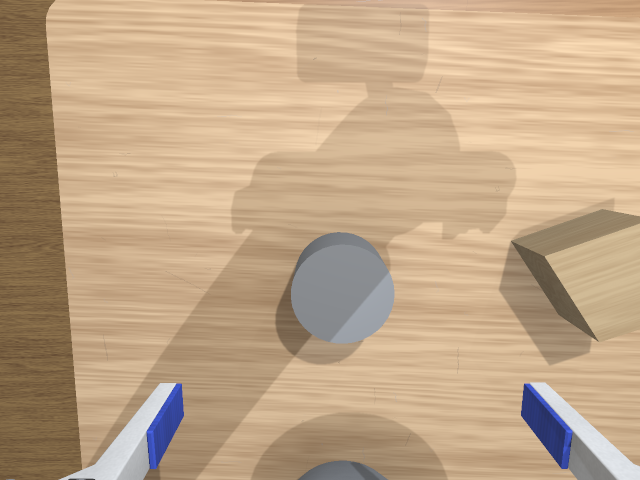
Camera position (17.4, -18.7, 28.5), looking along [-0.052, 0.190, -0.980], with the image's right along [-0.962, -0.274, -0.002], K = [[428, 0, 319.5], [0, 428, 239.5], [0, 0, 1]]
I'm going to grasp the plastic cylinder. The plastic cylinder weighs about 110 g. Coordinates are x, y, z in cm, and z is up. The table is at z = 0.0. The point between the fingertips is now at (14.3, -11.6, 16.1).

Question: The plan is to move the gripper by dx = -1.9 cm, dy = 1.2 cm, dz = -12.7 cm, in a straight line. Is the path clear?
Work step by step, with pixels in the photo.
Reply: Path of the gripper's tip: (352, 399) to (360, 308)
Height above the table: 16.1 cm to 3.3 cm
Nothing is in the way.
Answer: Yes

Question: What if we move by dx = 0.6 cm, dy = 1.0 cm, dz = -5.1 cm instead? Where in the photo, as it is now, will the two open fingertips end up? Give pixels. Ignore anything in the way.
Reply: (202, 351) and (447, 350)

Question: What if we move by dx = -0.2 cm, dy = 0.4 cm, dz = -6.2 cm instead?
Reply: (228, 331) and (461, 331)

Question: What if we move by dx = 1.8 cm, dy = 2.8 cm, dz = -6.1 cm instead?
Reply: (173, 368) and (403, 368)

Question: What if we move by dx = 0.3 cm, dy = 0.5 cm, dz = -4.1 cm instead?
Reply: (204, 351) and (464, 351)

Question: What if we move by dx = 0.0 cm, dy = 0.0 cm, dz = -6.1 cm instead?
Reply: (224, 325) and (460, 324)

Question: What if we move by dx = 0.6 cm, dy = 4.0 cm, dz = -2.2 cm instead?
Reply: (165, 453) and (444, 453)

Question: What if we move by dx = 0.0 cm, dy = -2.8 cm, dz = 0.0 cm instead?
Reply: (203, 318) and (555, 317)
